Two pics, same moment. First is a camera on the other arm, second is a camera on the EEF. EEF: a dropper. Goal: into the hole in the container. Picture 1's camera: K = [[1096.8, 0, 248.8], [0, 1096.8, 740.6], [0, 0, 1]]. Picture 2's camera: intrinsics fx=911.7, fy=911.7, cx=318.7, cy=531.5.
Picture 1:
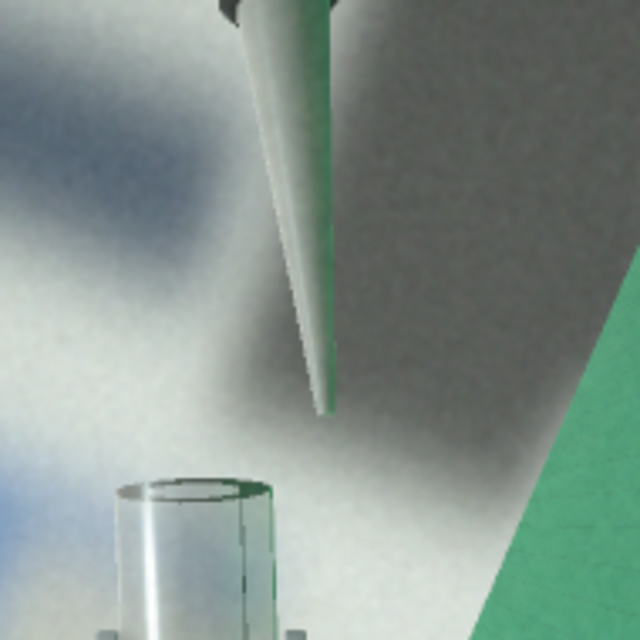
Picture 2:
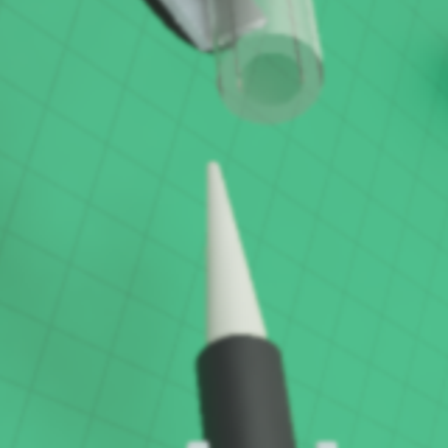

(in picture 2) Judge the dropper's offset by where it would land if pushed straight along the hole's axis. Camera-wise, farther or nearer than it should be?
Farther
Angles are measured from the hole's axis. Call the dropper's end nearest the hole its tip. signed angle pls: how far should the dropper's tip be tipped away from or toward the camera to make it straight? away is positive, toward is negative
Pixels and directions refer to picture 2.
-5°
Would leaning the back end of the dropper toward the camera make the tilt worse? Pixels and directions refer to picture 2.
Yes
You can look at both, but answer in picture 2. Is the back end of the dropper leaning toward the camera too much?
Yes
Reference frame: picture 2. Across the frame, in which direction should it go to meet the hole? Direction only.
right
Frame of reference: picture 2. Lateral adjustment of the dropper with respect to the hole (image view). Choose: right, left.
Right
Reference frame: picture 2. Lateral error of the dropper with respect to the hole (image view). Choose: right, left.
Left
